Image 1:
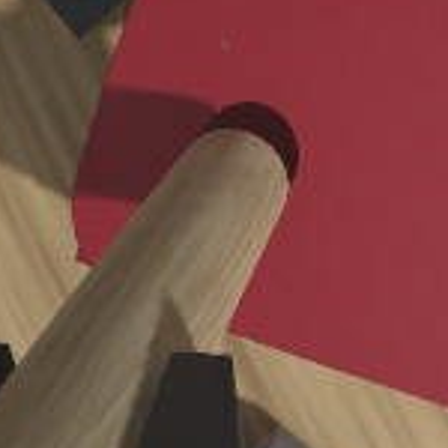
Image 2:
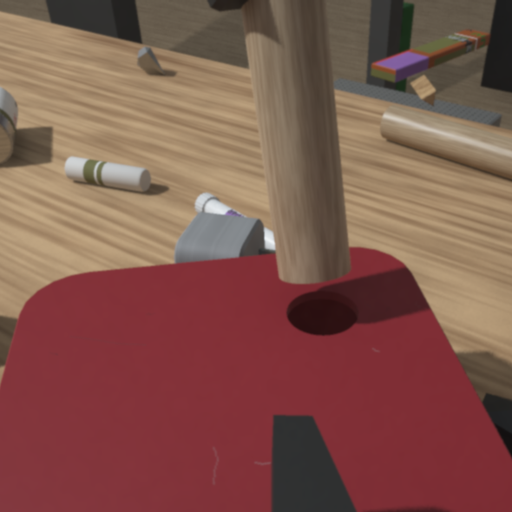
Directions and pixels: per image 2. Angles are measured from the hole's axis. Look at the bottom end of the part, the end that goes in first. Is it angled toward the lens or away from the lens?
toward

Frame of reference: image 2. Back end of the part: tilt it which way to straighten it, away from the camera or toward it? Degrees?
Toward the camera, 18°

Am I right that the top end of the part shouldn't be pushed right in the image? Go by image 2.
No

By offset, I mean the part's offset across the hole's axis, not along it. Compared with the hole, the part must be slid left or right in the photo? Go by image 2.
Right

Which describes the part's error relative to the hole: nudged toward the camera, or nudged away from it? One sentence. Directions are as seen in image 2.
It's nudged away from the camera.
